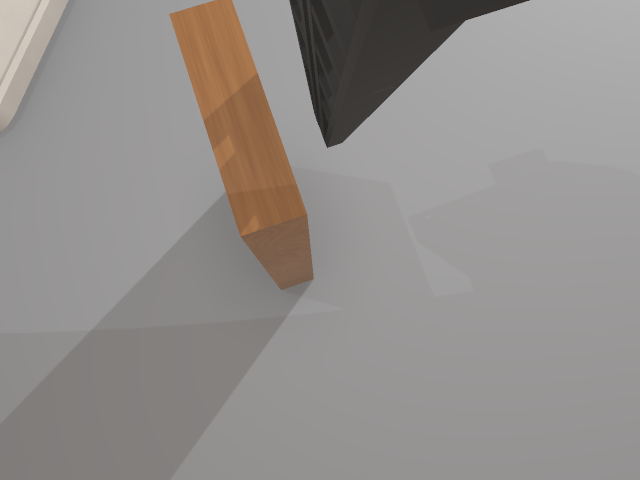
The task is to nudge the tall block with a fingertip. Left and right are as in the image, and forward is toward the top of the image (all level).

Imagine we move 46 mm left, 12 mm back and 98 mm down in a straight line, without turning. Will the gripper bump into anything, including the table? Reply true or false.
true
